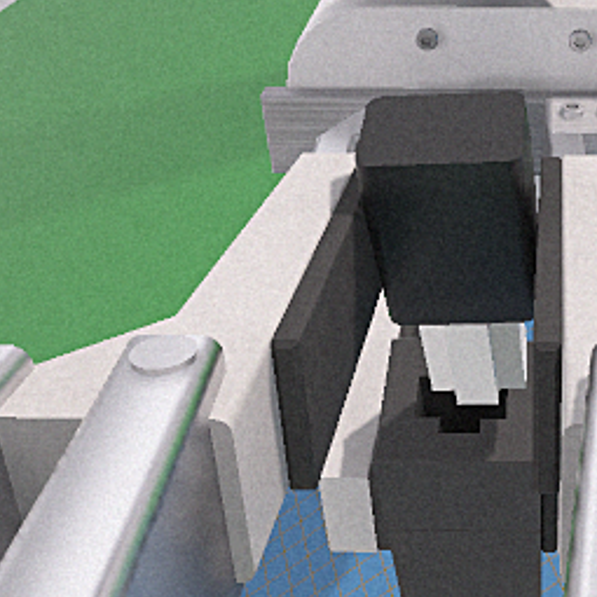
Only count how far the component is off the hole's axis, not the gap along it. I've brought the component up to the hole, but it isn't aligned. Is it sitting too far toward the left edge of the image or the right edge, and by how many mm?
The right edge, 2.7 mm
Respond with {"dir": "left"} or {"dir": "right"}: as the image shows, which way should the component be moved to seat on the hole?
{"dir": "left"}
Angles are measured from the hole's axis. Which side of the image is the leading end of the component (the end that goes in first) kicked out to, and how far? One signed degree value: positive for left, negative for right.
-3°
